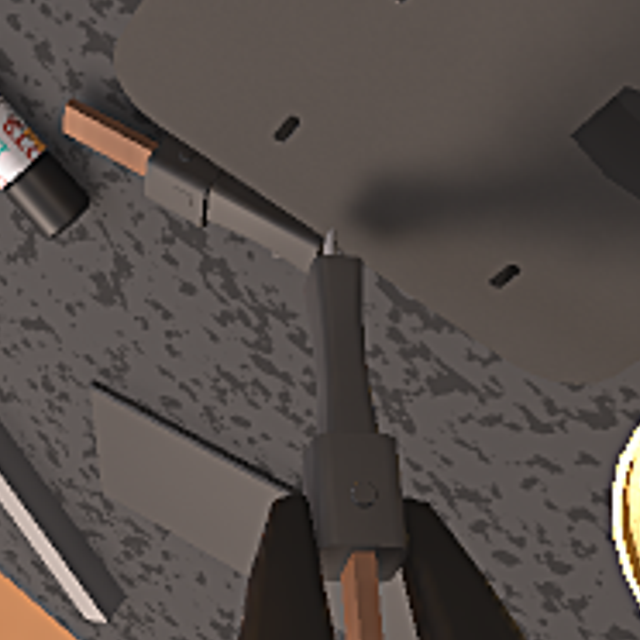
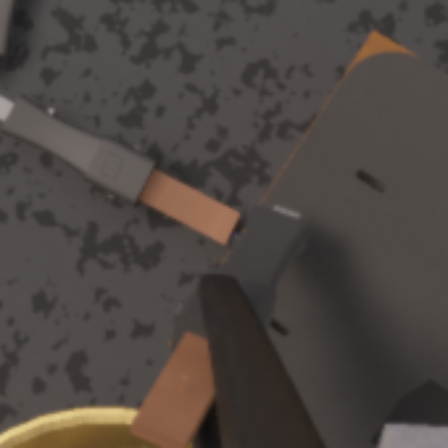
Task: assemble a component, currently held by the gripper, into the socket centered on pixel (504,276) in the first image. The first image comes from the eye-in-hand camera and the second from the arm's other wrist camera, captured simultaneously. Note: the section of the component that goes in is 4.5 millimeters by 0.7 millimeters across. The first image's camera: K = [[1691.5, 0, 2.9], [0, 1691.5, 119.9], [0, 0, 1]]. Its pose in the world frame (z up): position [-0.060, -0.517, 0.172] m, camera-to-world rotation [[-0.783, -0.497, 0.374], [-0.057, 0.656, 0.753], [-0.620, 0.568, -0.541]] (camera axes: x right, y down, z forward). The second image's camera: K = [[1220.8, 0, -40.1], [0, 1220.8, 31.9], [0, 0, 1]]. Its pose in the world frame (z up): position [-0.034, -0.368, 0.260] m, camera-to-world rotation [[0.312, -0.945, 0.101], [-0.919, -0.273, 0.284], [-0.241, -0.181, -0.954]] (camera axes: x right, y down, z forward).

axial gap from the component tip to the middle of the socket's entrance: 2.9 mm
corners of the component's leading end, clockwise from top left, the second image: (274, 205), (301, 214), (300, 218), (273, 209)
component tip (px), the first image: (329, 239)
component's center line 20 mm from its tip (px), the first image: (343, 405)
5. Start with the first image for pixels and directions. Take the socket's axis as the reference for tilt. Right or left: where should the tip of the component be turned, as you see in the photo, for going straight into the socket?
right
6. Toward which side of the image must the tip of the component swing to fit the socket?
Right
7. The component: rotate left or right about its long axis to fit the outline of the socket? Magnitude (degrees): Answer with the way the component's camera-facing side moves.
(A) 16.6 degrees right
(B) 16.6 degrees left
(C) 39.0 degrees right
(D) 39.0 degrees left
A
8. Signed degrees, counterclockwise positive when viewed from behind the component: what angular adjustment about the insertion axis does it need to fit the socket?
-16.6
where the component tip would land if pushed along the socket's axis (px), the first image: (339, 220)
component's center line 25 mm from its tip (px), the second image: (237, 298)
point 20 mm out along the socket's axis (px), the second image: (264, 349)
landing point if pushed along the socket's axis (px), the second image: (288, 210)
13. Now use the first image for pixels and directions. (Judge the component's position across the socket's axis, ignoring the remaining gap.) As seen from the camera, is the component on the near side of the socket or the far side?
far
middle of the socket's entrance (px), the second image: (275, 325)
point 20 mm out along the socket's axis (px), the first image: (439, 418)
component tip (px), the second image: (287, 211)
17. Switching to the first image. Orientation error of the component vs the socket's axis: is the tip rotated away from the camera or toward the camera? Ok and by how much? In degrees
4.2 degrees toward
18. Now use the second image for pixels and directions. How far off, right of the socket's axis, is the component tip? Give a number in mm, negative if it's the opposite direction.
2.4
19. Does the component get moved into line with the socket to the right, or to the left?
left
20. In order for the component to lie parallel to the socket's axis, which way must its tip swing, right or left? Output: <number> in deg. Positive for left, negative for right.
12.8
